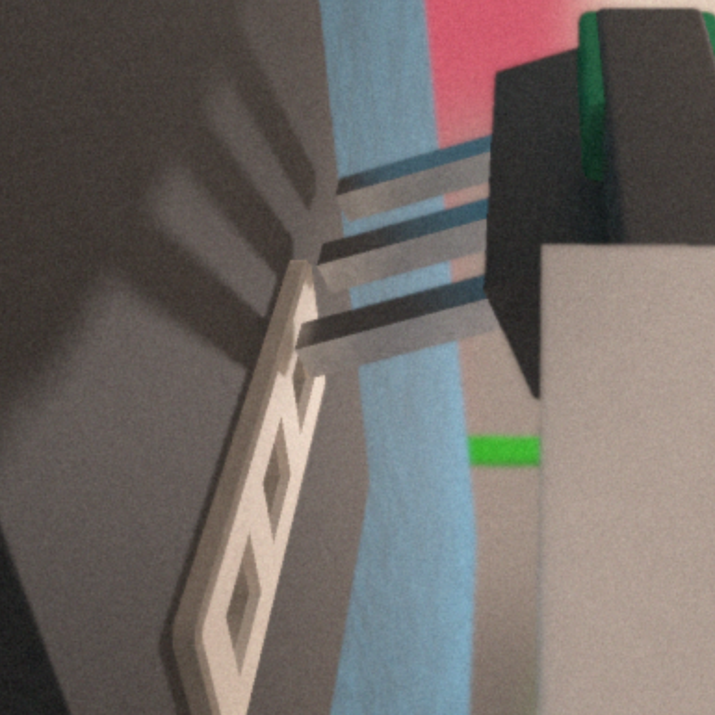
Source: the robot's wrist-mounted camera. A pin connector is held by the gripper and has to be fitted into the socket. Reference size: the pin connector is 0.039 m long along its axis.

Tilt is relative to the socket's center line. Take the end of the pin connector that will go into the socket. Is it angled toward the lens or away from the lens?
Away from the lens
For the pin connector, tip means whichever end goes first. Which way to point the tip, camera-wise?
Toward the camera.
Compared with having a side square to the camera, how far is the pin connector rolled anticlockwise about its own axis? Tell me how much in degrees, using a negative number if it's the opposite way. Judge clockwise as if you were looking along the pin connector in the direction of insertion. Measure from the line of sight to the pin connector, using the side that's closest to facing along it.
34
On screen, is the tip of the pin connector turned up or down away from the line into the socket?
down
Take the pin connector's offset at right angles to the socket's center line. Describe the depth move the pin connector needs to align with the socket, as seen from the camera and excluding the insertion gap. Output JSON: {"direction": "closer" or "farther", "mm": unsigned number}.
{"direction": "closer", "mm": 13}
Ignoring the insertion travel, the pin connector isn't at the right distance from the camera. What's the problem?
It's too far from the camera.
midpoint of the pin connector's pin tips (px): (326, 268)
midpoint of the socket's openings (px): (277, 478)
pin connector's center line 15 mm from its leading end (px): (467, 229)
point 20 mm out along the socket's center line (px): (512, 481)
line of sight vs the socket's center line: 77°
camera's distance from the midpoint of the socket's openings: 10.0 cm
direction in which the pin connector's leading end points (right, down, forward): [-0.95, 0.27, 0.16]
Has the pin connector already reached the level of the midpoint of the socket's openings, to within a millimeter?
yes
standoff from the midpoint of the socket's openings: 0.1 cm
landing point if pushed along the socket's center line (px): (317, 268)
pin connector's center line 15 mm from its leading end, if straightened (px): (476, 269)
